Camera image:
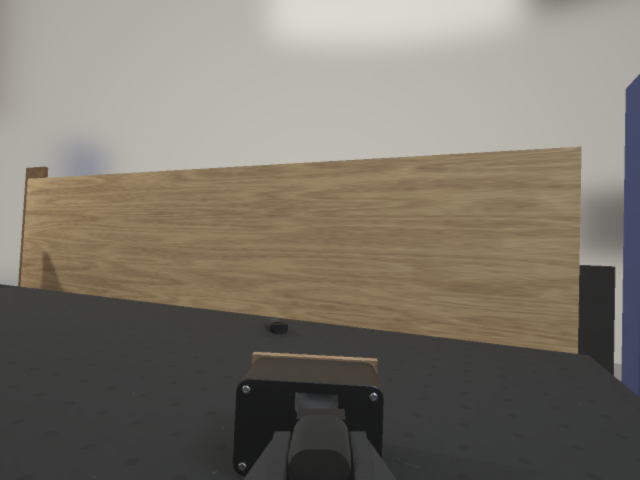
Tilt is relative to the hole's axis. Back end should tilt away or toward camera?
away

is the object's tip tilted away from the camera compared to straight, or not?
yes

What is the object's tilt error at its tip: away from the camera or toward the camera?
The tip is off by 2° away from the camera.

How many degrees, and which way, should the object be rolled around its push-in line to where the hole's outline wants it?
2° clockwise.

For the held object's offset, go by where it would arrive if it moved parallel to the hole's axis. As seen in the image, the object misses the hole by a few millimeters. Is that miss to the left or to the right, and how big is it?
To the right, 3.4 mm
